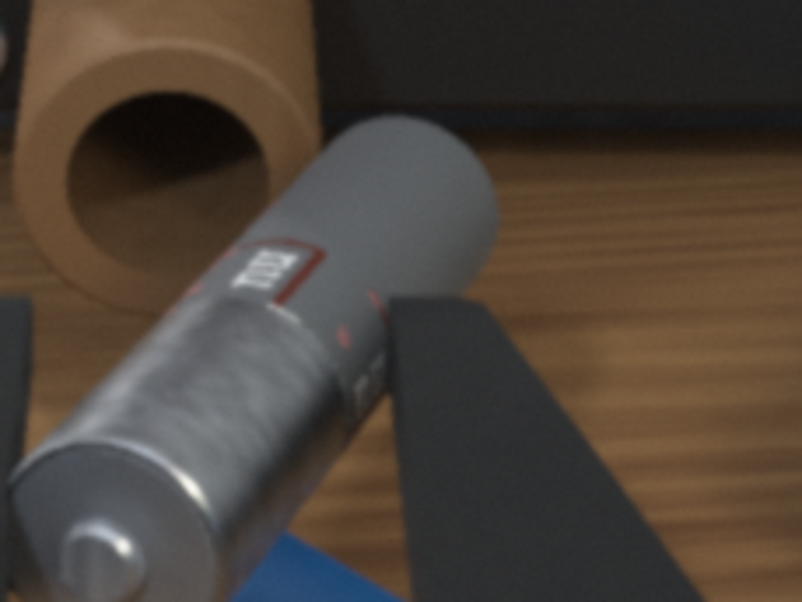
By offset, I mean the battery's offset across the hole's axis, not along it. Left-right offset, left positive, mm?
-13 mm
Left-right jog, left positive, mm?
13 mm
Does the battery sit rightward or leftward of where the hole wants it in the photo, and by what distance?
Rightward, 13 mm
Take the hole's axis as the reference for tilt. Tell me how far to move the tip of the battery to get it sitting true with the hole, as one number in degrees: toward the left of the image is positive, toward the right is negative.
19.4°
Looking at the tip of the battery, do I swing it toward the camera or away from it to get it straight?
Toward
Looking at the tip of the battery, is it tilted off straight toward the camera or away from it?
Away
